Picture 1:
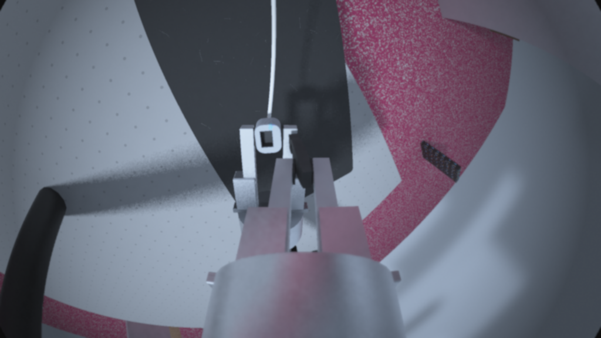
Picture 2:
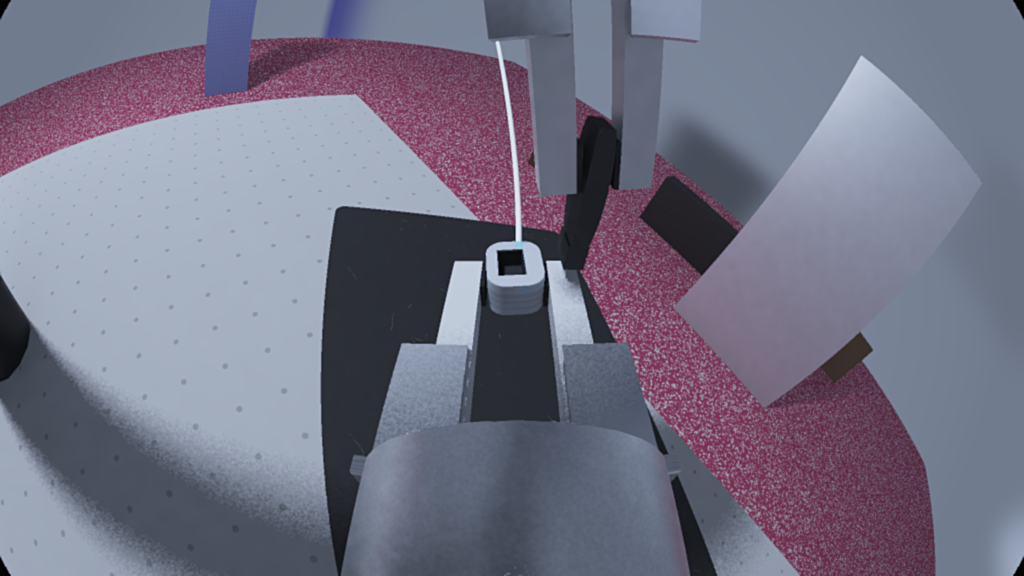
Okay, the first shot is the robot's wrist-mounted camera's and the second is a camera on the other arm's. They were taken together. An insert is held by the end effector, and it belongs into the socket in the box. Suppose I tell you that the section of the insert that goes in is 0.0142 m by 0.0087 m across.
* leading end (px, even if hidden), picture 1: (293, 140)
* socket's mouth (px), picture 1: (266, 139)
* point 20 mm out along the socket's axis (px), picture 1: (265, 150)
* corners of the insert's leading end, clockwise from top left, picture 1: (288, 134), (297, 133), (298, 146), (289, 147)
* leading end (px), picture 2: (569, 259)
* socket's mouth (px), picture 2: (511, 261)
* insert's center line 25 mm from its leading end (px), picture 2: (582, 207)
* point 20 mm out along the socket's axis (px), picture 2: (511, 221)
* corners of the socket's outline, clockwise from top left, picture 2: (497, 250), (521, 249), (525, 273), (499, 275)
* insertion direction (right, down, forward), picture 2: [0.00, 0.72, 0.69]
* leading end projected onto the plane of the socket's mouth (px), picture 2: (569, 262)
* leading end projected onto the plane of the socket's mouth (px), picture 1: (293, 139)
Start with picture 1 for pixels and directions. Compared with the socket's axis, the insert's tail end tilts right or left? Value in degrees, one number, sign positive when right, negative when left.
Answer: 6
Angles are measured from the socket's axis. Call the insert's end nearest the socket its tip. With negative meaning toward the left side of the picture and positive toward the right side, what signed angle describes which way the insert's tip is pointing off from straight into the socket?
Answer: -6°
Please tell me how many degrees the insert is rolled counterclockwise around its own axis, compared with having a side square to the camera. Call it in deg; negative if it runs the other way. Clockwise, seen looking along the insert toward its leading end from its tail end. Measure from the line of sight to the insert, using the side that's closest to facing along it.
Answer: -15
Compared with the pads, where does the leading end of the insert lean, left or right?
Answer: left
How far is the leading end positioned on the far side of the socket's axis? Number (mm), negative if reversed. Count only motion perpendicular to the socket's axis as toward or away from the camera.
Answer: 0.8
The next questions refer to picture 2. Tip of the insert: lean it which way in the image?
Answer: Right
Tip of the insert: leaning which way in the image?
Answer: Left
